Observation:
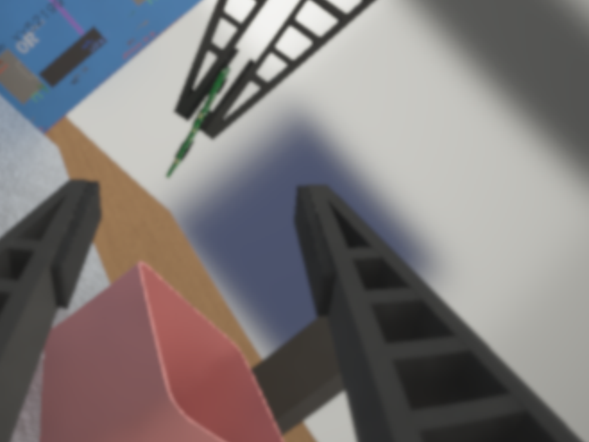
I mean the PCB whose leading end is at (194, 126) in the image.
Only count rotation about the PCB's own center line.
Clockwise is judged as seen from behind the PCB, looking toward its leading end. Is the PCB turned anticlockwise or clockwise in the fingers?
clockwise
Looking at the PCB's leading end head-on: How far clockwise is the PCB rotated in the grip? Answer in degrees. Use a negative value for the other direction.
-7
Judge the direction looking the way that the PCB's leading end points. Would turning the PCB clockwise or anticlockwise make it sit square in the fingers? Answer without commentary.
anticlockwise
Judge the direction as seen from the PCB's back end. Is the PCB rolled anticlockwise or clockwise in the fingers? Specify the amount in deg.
7° clockwise
